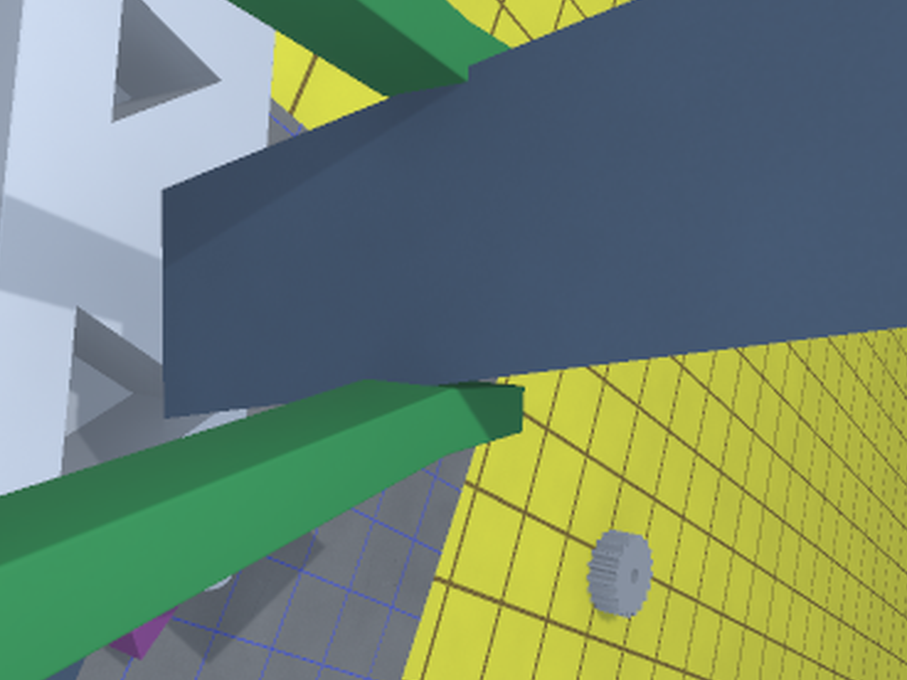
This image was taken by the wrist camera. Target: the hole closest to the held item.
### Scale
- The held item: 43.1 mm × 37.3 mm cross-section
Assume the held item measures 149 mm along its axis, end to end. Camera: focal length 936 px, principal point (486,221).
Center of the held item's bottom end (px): (219,304)
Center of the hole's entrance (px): (124,412)
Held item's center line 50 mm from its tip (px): (398,260)
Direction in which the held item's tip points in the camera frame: [-0.76, 0.20, 0.62]
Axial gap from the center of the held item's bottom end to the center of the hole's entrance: 27.5 mm
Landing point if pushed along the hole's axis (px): (141,300)
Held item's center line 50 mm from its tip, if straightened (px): (407,312)
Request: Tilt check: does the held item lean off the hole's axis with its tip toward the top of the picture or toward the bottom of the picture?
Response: Down
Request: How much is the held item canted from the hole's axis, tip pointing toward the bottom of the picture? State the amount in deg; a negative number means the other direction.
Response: 9
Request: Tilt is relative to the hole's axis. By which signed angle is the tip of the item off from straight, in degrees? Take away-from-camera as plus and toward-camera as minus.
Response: +3°
